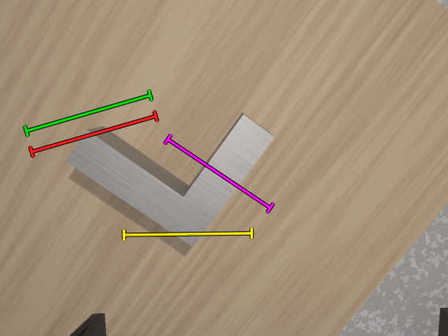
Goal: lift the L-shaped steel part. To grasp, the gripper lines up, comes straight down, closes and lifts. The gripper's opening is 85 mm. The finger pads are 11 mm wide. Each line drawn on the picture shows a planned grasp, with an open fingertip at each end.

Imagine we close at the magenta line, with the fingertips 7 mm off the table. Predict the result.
It's held firmly, and lifts cleanly.
